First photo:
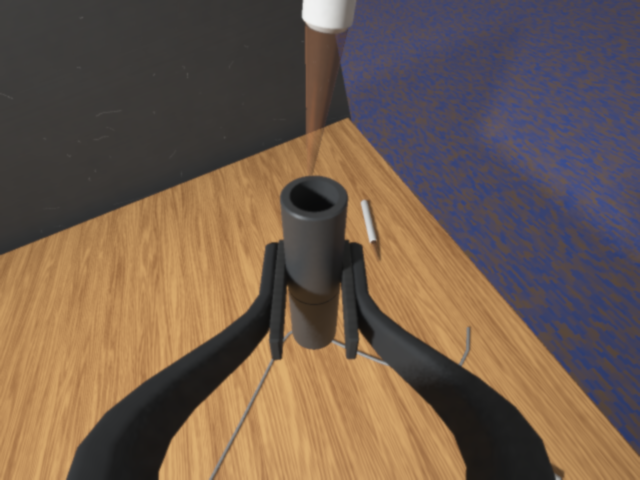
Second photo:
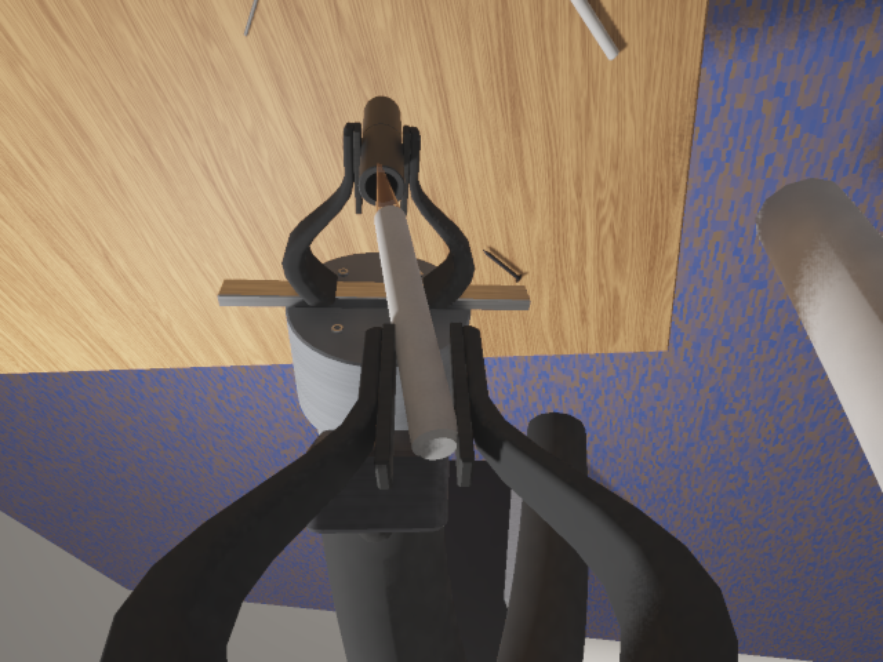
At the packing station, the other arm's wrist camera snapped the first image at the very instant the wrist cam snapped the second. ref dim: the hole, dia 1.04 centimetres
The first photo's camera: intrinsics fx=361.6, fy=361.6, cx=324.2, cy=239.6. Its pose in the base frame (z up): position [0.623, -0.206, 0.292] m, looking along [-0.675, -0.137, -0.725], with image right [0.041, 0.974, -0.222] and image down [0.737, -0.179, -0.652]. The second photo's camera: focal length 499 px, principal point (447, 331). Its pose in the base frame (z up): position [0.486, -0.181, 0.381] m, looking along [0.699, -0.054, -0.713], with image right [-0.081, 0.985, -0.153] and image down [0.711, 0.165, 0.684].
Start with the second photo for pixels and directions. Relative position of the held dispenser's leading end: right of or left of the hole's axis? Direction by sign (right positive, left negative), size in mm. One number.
-1
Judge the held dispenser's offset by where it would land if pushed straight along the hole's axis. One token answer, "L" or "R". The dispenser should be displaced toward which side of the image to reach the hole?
R
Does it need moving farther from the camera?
Yes.
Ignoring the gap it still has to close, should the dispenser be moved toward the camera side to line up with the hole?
No
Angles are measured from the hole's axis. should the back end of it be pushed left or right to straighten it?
left
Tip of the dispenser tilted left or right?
Left
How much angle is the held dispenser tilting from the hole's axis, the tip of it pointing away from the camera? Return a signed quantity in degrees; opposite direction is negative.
1
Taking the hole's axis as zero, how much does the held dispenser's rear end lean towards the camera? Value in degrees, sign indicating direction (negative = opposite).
1
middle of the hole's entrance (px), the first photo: (314, 195)
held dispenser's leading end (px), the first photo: (310, 173)
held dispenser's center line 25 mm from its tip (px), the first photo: (323, 55)
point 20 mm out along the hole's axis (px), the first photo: (314, 104)
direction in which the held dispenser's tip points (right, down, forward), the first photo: [-0.12, 0.68, 0.72]
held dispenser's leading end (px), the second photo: (379, 165)
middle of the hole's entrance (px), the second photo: (381, 187)
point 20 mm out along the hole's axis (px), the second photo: (381, 223)
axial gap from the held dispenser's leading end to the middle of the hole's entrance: 0 mm
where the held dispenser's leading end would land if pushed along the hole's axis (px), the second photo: (379, 165)
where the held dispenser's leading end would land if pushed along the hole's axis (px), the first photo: (310, 173)
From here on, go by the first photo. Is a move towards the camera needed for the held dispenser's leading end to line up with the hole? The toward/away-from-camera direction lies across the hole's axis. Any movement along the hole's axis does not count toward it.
yes
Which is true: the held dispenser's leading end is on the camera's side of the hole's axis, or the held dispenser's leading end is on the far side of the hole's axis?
far side
